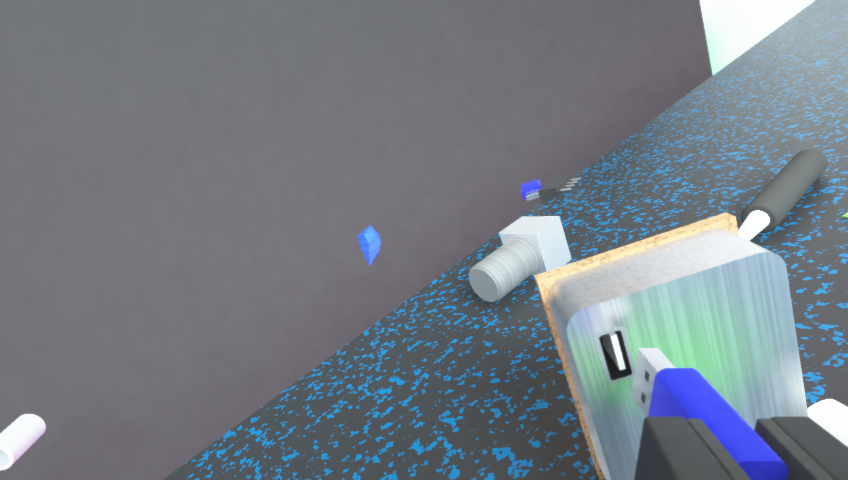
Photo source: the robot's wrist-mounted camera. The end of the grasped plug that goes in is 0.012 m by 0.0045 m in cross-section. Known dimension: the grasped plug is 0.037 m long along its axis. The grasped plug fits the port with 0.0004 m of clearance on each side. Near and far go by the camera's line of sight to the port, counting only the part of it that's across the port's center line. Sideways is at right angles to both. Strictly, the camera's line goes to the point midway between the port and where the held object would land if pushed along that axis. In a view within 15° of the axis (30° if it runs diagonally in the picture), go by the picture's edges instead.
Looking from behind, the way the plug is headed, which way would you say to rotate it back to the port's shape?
Counterclockwise.
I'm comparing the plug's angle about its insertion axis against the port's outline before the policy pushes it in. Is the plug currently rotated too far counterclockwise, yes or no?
No.
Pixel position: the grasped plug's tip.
(644, 371)
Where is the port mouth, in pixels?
(615, 355)
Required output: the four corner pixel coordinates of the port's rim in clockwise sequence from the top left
(598, 336), (620, 329), (632, 374), (611, 381)
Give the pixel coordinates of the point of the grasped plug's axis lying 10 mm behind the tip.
(665, 399)
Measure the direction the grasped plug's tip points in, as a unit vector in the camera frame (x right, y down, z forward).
[0.00, -0.31, 0.95]
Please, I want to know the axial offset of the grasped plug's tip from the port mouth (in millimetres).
8
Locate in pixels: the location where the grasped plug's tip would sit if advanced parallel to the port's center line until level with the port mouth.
(629, 352)
